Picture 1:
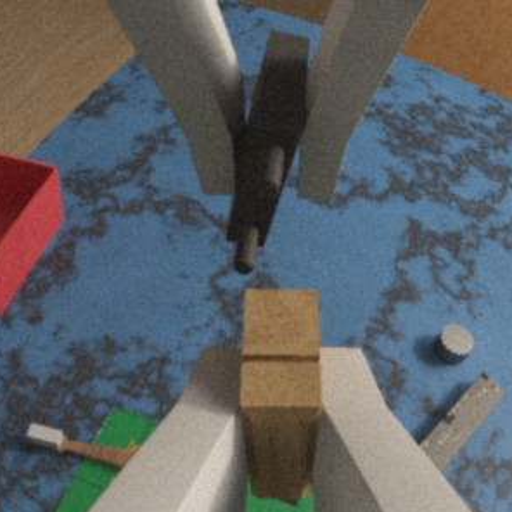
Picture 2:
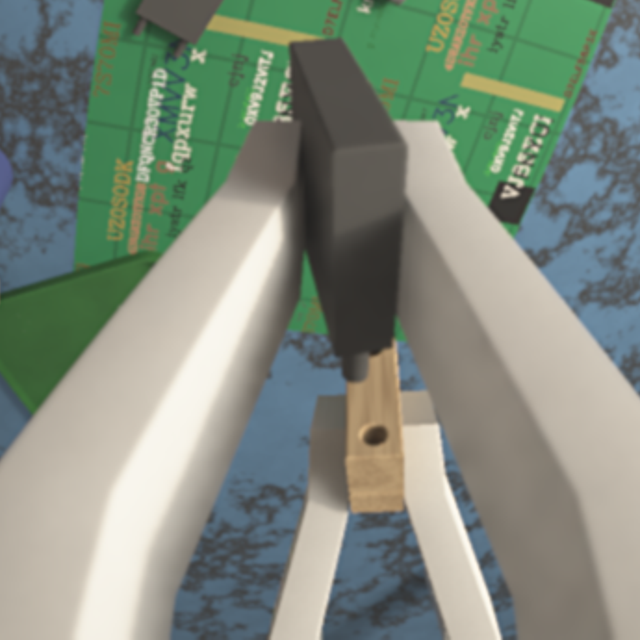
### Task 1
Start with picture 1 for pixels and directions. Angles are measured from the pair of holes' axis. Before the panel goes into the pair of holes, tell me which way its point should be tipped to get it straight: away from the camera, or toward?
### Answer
Toward
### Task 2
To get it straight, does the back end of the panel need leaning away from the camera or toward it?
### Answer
Away from the camera
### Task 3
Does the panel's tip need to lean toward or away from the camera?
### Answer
It needs to lean toward the camera.
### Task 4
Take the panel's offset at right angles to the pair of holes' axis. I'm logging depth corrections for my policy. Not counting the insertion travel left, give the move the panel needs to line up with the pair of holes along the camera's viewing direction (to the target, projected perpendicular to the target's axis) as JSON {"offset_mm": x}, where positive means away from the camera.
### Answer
{"offset_mm": 5.5}
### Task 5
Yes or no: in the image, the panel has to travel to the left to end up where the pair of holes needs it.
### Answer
No
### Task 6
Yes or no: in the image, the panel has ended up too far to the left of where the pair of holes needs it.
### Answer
Yes
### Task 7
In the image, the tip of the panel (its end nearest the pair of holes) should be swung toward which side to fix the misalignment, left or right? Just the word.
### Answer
right
